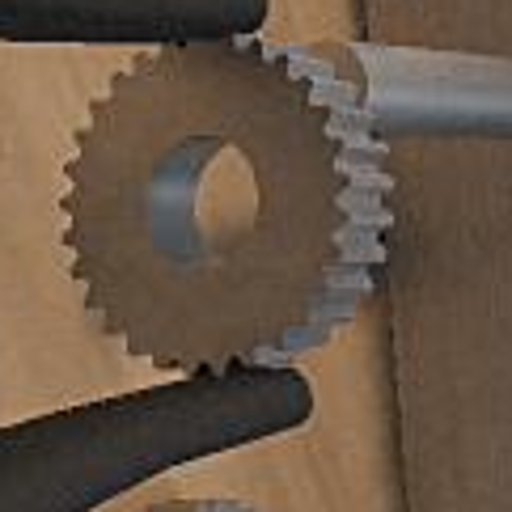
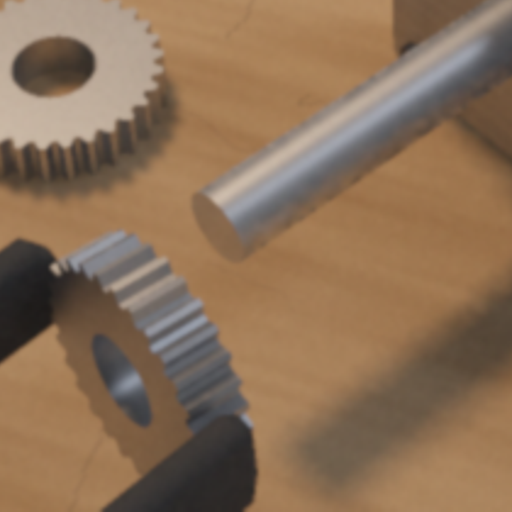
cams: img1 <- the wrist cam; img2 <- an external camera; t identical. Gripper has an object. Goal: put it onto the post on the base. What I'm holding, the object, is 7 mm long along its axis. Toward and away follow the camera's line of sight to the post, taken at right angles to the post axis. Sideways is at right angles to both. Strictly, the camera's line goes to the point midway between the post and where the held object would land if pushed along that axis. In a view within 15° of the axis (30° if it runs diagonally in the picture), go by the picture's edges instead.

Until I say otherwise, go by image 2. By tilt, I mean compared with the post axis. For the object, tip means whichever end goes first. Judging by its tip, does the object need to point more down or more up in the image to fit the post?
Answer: up
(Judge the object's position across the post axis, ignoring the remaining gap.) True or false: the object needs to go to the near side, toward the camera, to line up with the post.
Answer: False
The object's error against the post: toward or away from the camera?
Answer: Toward
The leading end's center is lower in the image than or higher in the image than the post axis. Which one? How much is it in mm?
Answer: 9 mm lower
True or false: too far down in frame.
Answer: True
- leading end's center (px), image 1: (249, 203)
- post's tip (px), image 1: (326, 88)
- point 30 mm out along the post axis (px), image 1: (110, 75)
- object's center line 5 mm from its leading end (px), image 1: (214, 202)
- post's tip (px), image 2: (216, 228)
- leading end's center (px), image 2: (174, 349)
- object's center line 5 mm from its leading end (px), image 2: (136, 371)
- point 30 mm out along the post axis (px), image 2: (5, 370)
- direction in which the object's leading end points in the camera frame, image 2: [0.76, -0.41, 0.50]
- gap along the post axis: 15 mm
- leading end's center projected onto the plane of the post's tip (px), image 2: (277, 277)
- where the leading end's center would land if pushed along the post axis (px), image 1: (345, 199)
